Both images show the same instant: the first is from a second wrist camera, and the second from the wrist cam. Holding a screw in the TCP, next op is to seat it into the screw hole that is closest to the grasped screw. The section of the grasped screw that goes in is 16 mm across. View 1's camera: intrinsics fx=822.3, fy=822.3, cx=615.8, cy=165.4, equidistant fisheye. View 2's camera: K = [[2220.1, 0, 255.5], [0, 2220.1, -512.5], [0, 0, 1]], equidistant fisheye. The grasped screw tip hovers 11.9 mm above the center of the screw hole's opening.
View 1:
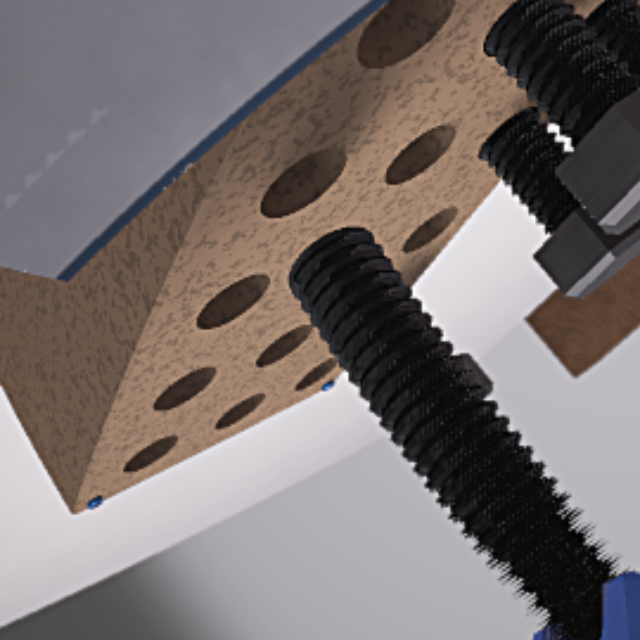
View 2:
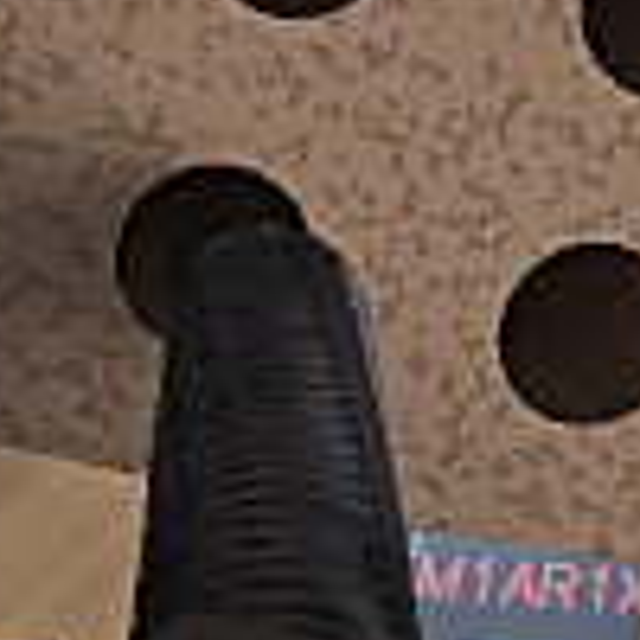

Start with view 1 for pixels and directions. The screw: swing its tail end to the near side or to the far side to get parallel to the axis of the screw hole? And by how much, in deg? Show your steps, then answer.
If it were straight, the screw would be seen about 71° from end-on
It's seen about 63° from end-on
Its tail end leans 71 - 63 = 8° to the near side, so its tip points to the far side
So: 8° to the far side
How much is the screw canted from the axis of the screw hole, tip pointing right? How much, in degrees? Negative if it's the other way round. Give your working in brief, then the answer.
Tip at (329, 258)
50 mm back along its center line: (524, 525)
If it were straight, that would be at (535, 516)
The difference has a component of 12.8 px left
At about 6.95 px/mm, that's 12.8 / 6.95 = 1.8 mm
Its tail end leans asin(1.8 / 50) = 2° that way, so its tip points right
So: 2
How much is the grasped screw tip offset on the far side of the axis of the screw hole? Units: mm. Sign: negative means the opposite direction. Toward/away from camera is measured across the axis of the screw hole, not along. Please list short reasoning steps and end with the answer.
Tip at (329, 258), screw hole at (304, 184)
Gap along the axis ≈ 11.9 mm
Pushed straight in, it lands at (287, 200)
Its miss has a component of 3.8 px to the far side
Scale that way ≈ 2.5 px/mm
Offset = 3.8 / 2.5 = 1.5 mm
So: 1.5
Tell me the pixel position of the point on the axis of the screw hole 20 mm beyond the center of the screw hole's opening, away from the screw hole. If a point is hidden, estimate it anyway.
(376, 282)
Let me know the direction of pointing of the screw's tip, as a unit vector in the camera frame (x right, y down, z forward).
[-0.64, -0.69, 0.34]
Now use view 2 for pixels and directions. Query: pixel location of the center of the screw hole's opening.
(214, 260)
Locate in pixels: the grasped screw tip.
(269, 315)
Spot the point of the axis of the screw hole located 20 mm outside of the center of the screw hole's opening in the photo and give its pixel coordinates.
(239, 308)
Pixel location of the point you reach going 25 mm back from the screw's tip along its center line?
(271, 428)
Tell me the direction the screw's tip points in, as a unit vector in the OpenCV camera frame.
[0.00, 0.05, 1.00]
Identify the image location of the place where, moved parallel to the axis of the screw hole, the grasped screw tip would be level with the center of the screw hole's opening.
(252, 286)
